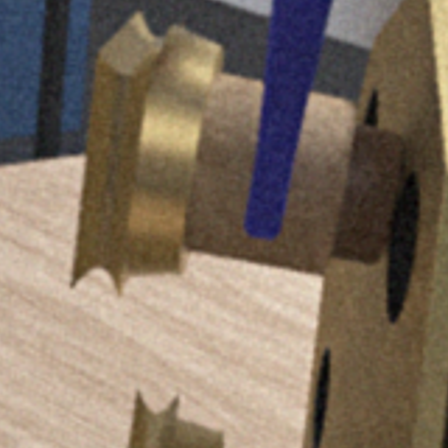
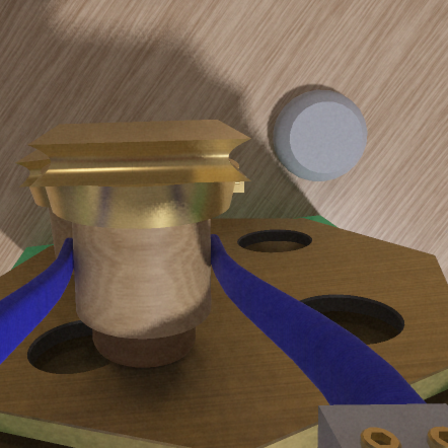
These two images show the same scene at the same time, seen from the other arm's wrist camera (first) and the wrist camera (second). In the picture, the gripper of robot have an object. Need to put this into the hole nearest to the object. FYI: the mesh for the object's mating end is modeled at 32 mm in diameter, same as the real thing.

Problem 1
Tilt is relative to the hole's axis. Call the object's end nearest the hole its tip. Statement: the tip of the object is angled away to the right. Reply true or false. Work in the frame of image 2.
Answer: false
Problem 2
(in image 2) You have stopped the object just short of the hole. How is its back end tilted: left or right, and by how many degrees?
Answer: Right, 5°
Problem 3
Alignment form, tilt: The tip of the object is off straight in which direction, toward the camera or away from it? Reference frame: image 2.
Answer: The tip is off straight by 2° away from the camera.
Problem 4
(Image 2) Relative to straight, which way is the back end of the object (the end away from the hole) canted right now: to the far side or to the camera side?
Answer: Camera side
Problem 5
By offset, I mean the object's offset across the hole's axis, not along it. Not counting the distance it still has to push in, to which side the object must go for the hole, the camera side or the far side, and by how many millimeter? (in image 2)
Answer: To the far side, 7 mm.
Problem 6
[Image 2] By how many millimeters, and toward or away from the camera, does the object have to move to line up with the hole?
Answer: 7 mm away from the camera.
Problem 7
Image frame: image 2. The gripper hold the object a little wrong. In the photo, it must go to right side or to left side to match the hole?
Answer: Left side
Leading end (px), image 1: [388, 200]
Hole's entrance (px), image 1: [402, 248]
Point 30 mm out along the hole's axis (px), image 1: [267, 229]
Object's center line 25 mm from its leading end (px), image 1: [283, 179]
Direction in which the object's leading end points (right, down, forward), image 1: [0.97, 0.18, 0.14]
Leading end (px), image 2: [144, 339]
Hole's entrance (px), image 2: [80, 343]
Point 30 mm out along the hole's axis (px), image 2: [68, 253]
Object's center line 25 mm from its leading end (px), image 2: [142, 262]
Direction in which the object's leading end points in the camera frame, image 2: [0.03, 0.99, 0.14]
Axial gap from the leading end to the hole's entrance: 2 mm
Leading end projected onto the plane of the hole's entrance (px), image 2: [144, 344]
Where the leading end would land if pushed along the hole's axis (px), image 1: [394, 201]
